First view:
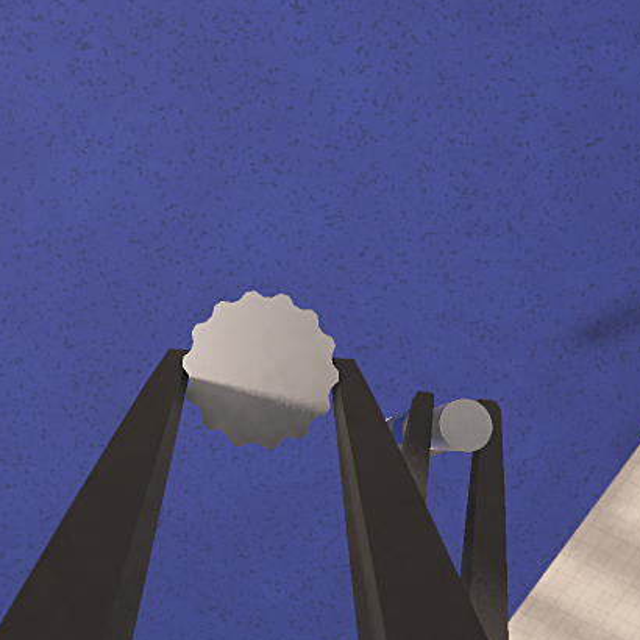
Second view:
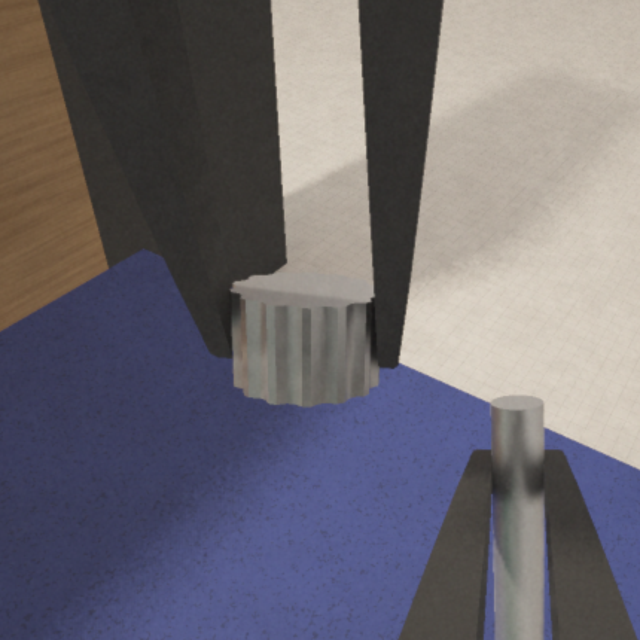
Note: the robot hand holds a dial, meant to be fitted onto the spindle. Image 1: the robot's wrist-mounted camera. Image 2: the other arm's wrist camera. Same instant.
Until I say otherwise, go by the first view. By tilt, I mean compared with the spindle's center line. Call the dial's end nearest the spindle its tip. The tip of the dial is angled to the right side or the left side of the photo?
It is angled to the left side.
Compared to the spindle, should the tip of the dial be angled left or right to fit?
Right.
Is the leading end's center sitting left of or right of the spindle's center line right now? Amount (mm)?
Left, 33 mm
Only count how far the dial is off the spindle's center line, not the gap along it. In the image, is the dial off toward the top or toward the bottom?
Top
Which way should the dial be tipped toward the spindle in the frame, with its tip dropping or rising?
dropping
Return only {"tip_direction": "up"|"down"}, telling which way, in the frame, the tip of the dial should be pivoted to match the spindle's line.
{"tip_direction": "down"}
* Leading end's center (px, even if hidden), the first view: (260, 366)
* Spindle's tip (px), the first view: (465, 425)
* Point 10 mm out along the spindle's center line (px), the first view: (477, 423)
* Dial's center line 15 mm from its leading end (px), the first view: (260, 369)
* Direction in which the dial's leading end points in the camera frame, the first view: [0.00, 0.13, 0.99]
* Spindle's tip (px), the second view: (517, 402)
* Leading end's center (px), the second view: (308, 379)
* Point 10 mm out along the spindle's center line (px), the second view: (516, 340)
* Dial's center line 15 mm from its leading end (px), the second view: (308, 290)
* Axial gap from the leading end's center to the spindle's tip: 3 mm
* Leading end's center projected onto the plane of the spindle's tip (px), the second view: (309, 395)
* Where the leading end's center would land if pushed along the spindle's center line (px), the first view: (262, 368)
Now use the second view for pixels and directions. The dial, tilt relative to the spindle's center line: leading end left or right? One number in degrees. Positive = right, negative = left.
-5
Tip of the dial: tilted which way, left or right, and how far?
5° to the left
